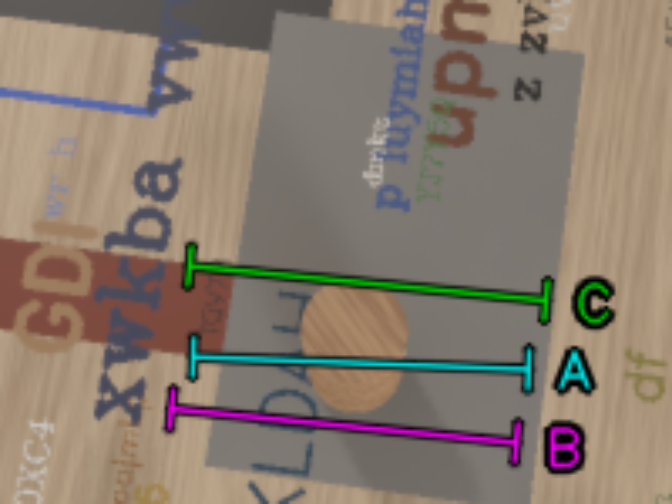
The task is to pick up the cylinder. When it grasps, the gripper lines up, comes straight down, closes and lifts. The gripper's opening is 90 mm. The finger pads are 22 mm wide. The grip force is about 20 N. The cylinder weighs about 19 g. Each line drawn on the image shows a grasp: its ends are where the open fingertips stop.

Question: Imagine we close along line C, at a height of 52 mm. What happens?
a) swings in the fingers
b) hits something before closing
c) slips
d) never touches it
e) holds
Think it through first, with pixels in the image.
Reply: Open fingertips: (189, 265) and (546, 300)
Way in: clear.
The fingers overlap it by 4 mm from their tips.
Width at the pads: 25 mm
Once gripped, the pads press on it about 15° from head-on.
Weight: about 19 g
Center of mass: (354, 349), 8 mm horizontally from the middle of where it's gripped
The pads can hold that.
Answer: e
